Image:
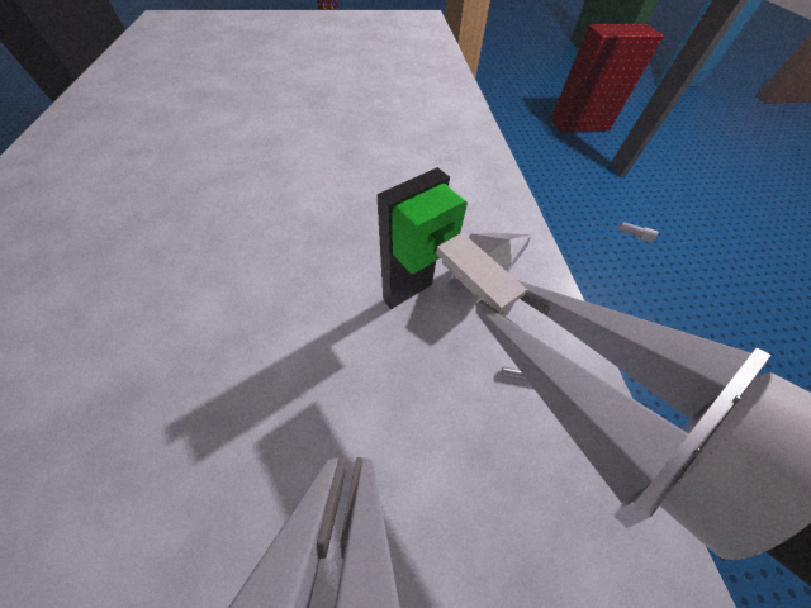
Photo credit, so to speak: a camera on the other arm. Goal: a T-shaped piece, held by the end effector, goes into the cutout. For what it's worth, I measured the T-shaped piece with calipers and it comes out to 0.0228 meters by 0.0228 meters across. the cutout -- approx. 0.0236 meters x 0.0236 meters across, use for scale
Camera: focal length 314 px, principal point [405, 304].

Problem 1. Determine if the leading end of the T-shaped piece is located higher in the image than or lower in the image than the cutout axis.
lower
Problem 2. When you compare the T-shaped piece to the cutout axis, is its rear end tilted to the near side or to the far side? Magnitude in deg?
0°
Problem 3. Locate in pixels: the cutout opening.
[440, 240]
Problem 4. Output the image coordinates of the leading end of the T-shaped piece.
[448, 250]
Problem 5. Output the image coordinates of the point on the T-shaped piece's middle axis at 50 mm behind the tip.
[497, 297]
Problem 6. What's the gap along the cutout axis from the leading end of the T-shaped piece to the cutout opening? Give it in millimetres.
10.7 mm
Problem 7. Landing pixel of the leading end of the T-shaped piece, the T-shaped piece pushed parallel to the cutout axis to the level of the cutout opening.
[438, 241]
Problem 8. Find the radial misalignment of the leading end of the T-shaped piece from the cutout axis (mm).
1.5 mm
